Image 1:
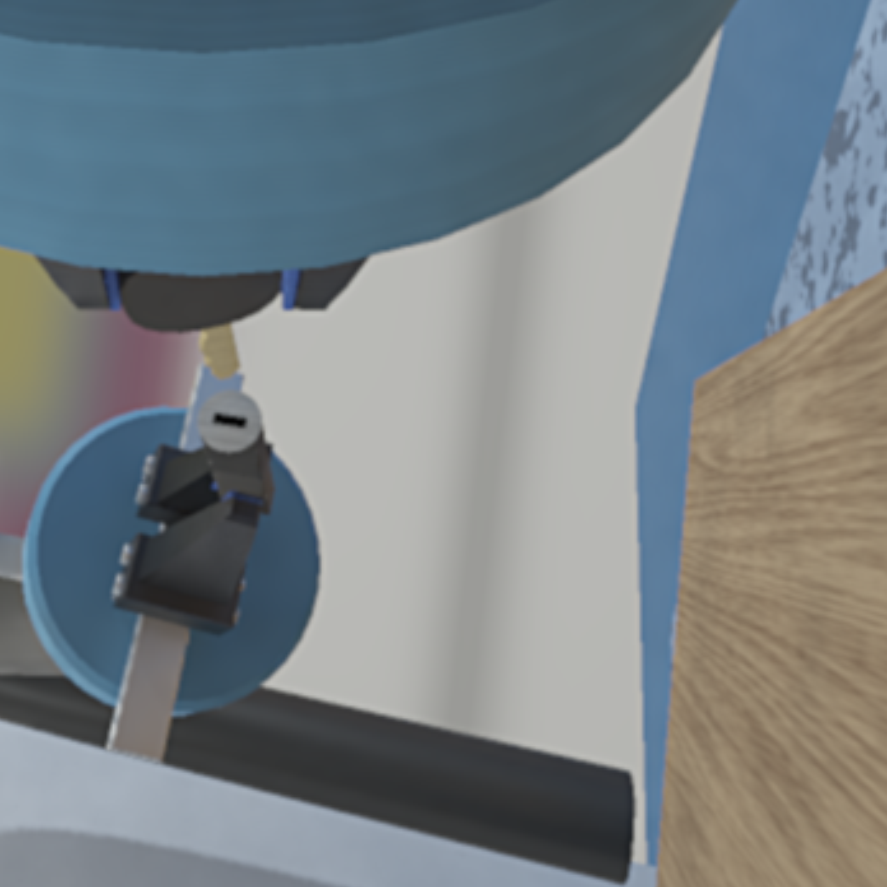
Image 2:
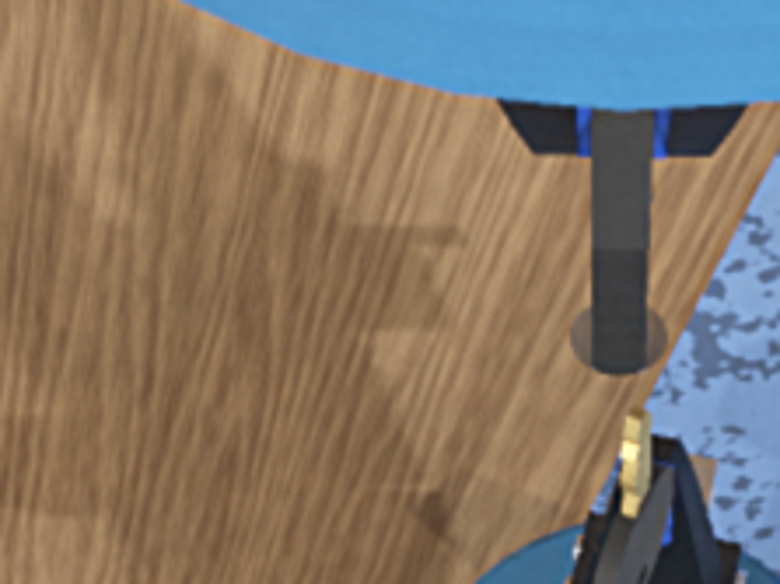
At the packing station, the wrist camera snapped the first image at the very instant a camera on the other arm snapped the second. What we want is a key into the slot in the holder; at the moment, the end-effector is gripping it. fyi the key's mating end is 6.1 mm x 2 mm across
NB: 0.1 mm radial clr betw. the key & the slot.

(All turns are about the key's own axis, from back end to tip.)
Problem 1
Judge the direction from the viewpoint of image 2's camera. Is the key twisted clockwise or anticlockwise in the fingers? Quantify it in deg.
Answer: clockwise, 10.3°

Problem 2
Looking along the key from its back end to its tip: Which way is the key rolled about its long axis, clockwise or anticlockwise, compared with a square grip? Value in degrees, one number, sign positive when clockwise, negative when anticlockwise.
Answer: -10.3

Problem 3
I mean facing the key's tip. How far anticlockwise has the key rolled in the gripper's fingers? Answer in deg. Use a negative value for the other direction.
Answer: -10.3
